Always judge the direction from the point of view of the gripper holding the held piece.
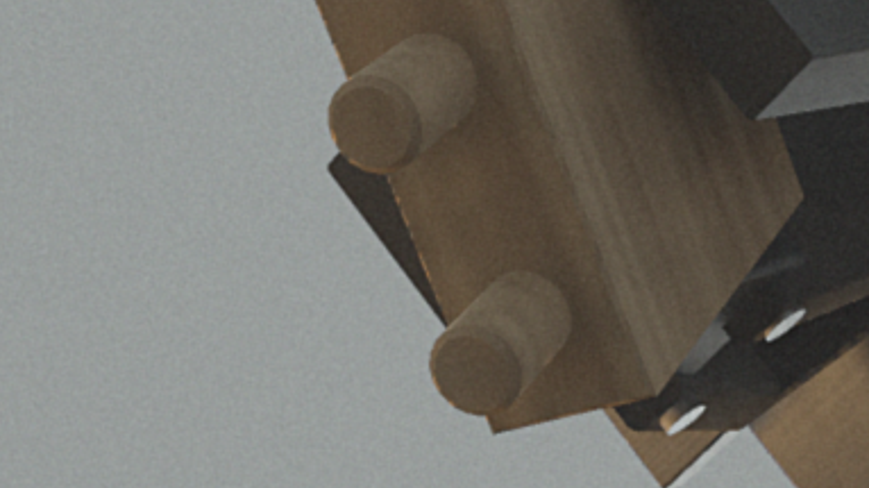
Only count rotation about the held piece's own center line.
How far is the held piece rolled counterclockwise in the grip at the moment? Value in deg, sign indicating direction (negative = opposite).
28.0
